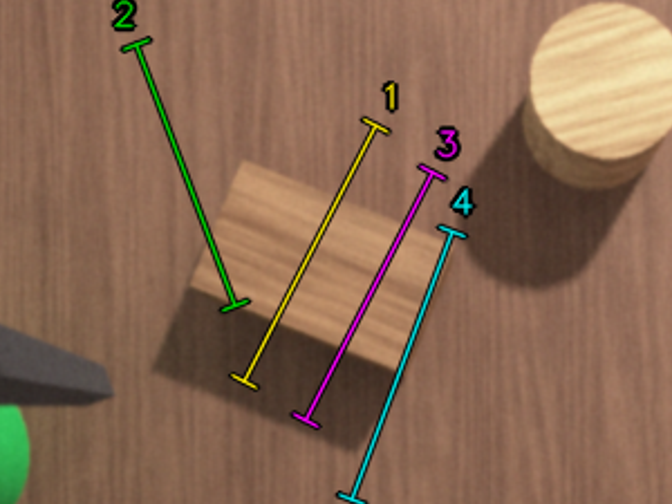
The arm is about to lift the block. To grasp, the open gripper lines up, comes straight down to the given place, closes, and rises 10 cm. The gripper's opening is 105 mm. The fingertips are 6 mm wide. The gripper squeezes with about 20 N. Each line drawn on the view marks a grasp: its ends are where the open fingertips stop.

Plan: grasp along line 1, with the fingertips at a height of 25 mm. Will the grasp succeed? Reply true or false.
true
